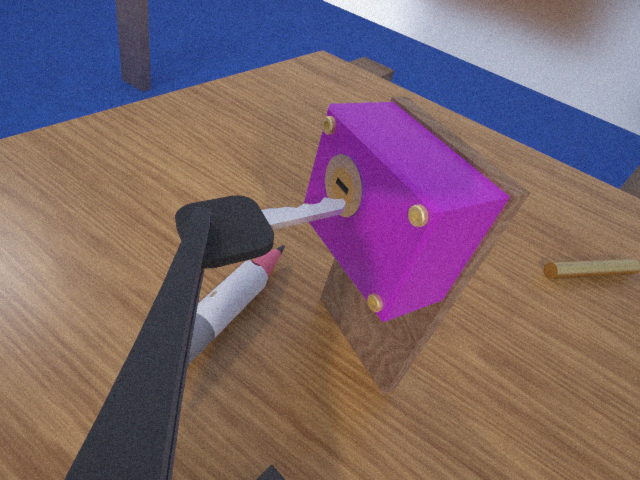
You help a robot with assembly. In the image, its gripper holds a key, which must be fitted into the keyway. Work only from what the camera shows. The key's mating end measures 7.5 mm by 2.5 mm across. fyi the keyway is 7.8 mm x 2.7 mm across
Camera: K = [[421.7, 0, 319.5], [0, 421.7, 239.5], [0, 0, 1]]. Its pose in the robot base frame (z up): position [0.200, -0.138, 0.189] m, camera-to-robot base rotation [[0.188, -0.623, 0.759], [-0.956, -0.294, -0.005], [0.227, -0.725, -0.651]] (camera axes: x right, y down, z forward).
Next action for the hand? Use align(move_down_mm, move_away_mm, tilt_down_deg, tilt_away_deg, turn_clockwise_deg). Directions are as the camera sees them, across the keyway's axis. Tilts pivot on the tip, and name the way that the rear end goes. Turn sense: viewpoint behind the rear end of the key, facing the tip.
align(-6.1, 4.9, -2, -6, 2)
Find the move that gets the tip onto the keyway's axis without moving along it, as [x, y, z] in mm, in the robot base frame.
[5.8, 5.1, 1.2]
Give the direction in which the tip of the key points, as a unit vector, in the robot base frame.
[0.62, -0.78, 0.09]
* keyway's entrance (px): [342, 186]
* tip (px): [343, 203]
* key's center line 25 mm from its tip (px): [277, 217]
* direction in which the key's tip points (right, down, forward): [0.88, -0.22, 0.41]
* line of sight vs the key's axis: 61 degrees
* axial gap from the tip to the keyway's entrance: 3.9 mm
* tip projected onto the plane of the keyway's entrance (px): [352, 201]
